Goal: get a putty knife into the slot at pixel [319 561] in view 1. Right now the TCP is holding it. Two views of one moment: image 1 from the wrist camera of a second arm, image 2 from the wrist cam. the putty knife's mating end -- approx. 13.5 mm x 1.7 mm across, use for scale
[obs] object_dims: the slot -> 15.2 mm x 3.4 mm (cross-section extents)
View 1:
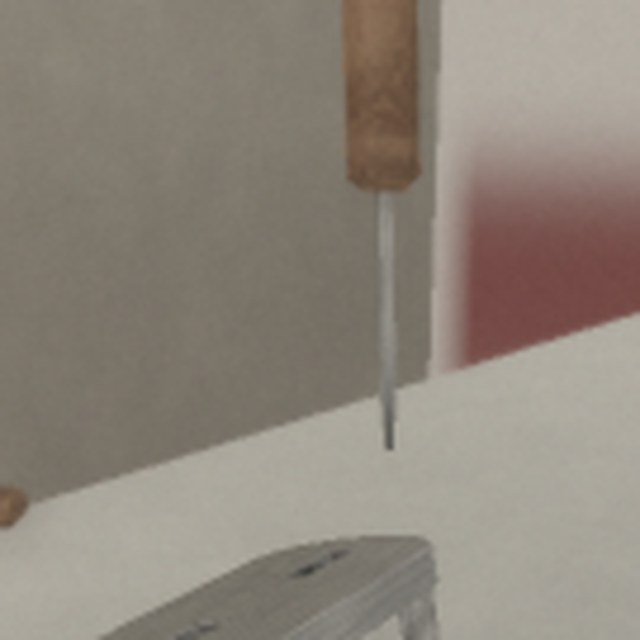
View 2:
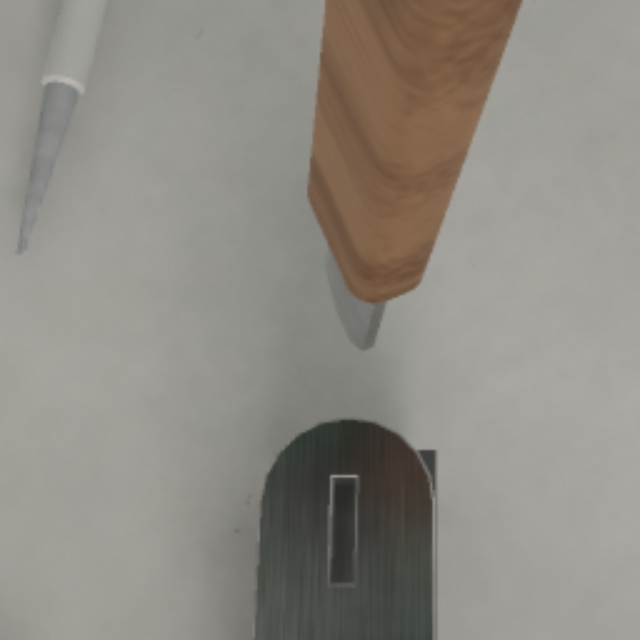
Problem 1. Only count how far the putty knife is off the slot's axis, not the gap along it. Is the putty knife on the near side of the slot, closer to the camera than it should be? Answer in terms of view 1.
No
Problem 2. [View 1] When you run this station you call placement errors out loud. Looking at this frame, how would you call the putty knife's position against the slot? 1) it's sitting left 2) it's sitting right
2
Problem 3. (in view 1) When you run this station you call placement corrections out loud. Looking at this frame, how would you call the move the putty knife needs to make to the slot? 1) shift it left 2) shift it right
1
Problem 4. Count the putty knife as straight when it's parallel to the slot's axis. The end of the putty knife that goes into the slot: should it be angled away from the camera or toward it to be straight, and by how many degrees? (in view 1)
Toward the camera, 2.4°
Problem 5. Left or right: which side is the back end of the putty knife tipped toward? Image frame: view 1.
Right
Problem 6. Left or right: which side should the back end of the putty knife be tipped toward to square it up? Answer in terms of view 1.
Left
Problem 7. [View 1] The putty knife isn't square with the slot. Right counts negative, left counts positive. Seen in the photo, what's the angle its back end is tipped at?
-6.7°
